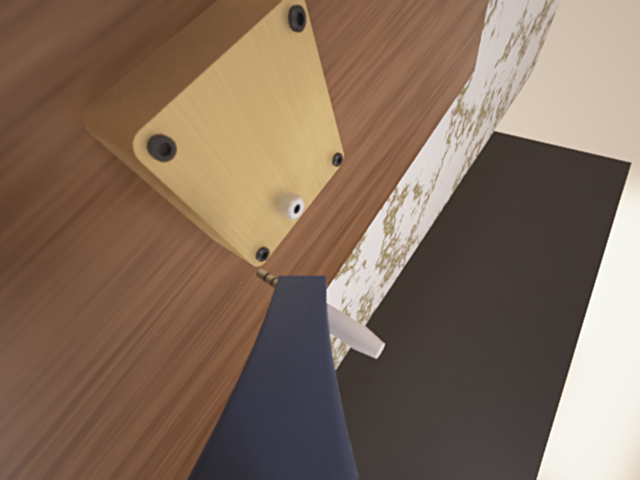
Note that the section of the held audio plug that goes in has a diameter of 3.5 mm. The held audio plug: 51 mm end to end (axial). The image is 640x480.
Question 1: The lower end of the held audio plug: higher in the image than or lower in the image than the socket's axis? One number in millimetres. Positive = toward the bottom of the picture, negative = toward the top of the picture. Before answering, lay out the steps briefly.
Tip at (258, 272), socket at (296, 209)
Gap along the axis ≈ 1.8 mm
Pushed straight in, it lands at (255, 269)
Its miss has a component of 73.4 px toward the bottom of the picture
Scale that way ≈ 2.65 px/mm
Offset = 73.4 / 2.65 = 27.7 mm
Final answer: +27.7

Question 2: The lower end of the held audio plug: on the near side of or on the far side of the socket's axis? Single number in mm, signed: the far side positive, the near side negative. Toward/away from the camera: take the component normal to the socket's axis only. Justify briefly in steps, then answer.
Tip at (258, 272), socket at (296, 209)
Gap along the axis ≈ 1.8 mm
Pushed straight in, it lands at (255, 269)
Its miss has a component of 6.2 px to the near side
Scale that way ≈ 1.58 px/mm
Offset = 6.2 / 1.58 = 3.9 mm
Final answer: -3.9
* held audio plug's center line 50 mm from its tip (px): (376, 348)
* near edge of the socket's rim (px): (294, 206)
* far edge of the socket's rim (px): (299, 211)
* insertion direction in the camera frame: [-0.80, -0.42, 0.43]
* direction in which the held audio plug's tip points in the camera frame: [-0.80, -0.42, 0.43]
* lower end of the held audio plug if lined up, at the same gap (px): (300, 210)
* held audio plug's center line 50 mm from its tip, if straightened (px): (376, 348)
